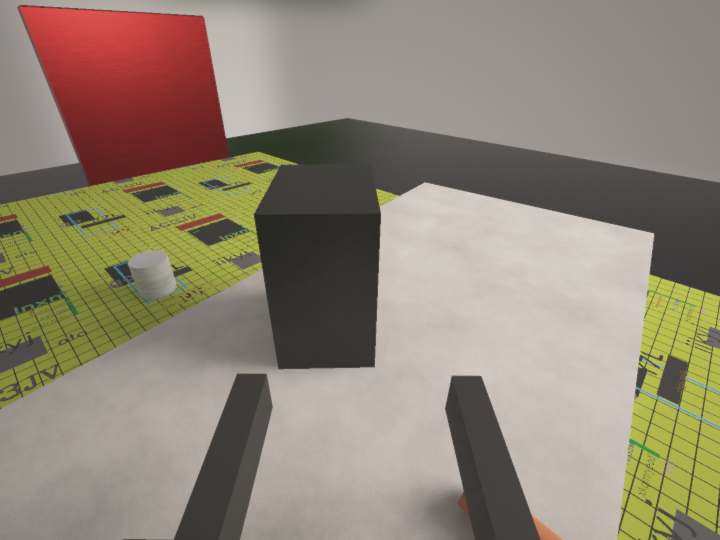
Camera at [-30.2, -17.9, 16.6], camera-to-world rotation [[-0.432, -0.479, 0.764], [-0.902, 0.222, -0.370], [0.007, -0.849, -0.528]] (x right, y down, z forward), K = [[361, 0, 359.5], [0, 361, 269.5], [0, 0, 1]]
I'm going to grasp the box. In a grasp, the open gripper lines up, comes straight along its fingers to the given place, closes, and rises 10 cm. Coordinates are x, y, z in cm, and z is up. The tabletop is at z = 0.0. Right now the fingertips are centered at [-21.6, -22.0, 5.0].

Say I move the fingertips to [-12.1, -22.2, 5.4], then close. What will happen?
A finger hits the box on the way in.
